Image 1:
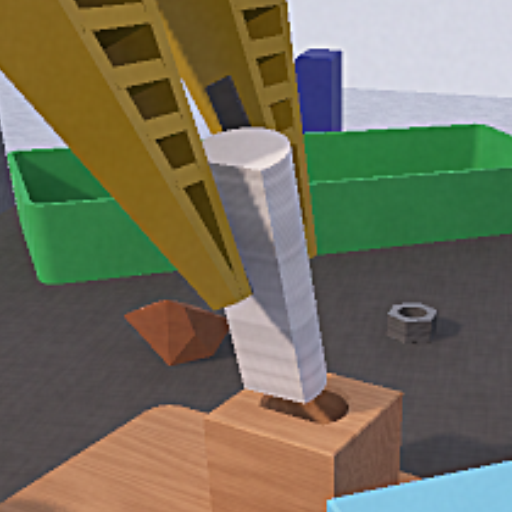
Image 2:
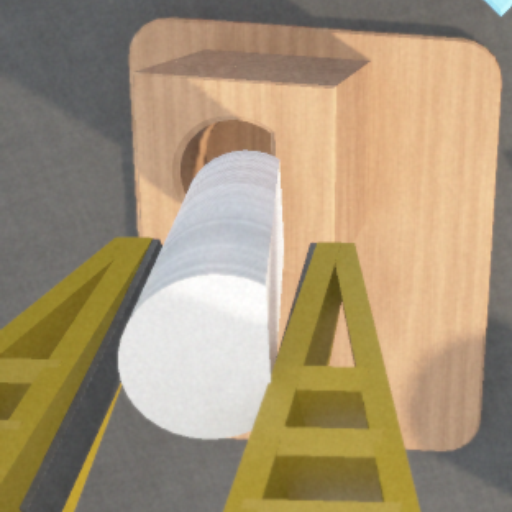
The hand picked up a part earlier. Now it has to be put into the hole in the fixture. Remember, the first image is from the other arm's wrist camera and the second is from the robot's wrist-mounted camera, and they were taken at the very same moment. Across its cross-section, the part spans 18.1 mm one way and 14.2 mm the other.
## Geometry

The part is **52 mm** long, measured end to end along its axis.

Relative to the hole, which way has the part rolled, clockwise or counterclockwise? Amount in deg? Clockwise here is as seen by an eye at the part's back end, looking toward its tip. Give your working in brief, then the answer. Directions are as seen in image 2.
Across its tip, its midline runs from [200, 208] to [294, 204]
Matched to the hole, that would run from [199, 206] to [294, 205]
So it's rolled about 2° counterclockwise
Answer: Counterclockwise, 2°

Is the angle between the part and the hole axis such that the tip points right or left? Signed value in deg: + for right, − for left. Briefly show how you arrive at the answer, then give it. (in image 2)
Tip at [247, 206]
50 mm back along its center line: [217, 351]
If it were straight, that would be at [89, 352]
The difference has a component of 120.9 px right
At about 9.85 px/mm, that's 120.9 / 9.85 = 12.3 mm
Its back end leans asin(12.3 / 50) = 14° that way, so its tip points left
Answer: -14

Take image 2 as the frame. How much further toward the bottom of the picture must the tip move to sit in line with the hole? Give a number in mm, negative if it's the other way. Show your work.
Tip at [247, 206], hole at [235, 177]
Gap along the axis ≈ 6.6 mm
Pushed straight in, it lands at [260, 194]
Its miss has a component of 16.7 px toward the bottom of the picture
Scale that way ≈ 5.87 px/mm
Offset = 16.7 / 5.87 = 2.8 mm
Answer: -2.8

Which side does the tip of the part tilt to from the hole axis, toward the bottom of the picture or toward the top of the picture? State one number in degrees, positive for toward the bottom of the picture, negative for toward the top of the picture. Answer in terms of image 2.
-1
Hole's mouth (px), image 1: [306, 403]
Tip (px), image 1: [285, 381]
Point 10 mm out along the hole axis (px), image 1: [305, 362]
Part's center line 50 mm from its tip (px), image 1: [240, 160]
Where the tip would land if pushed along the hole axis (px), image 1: [286, 408]
